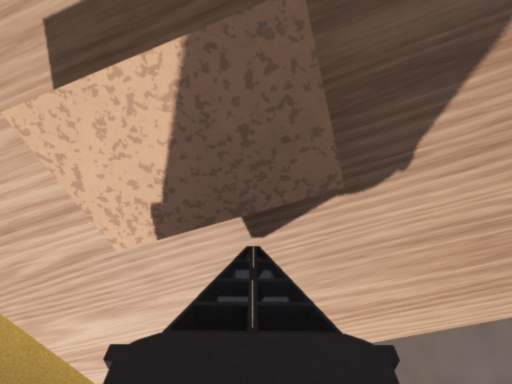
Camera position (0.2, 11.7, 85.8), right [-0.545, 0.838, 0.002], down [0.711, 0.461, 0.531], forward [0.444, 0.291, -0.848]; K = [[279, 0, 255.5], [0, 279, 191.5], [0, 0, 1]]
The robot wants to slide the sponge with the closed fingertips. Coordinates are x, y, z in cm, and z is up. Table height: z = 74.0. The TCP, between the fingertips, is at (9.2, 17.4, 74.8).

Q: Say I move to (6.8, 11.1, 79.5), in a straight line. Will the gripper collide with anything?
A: No.
